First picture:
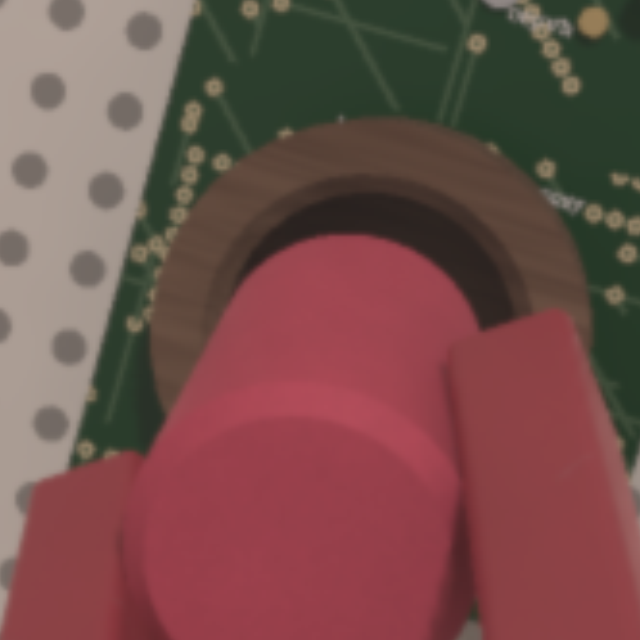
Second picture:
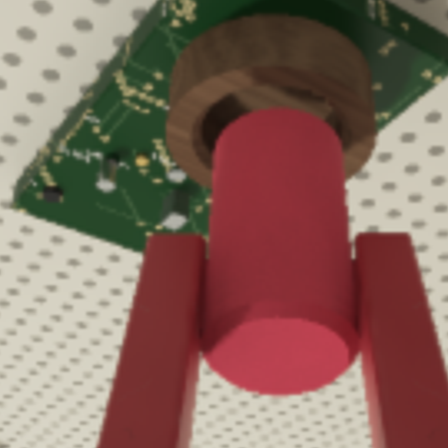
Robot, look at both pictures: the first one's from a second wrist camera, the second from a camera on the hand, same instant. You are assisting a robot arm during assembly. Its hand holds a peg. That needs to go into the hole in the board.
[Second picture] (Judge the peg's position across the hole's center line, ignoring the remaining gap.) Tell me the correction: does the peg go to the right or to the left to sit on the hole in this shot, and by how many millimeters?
To the left, 1.5 millimeters
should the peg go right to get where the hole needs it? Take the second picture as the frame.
no
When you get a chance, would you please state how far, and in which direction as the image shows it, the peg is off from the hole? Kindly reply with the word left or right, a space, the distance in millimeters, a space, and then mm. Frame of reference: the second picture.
right 1.5 mm
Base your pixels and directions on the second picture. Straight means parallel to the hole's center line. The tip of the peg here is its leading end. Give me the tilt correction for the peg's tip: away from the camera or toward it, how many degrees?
Toward the camera, 9°
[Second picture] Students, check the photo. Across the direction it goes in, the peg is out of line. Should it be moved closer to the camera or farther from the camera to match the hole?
Farther
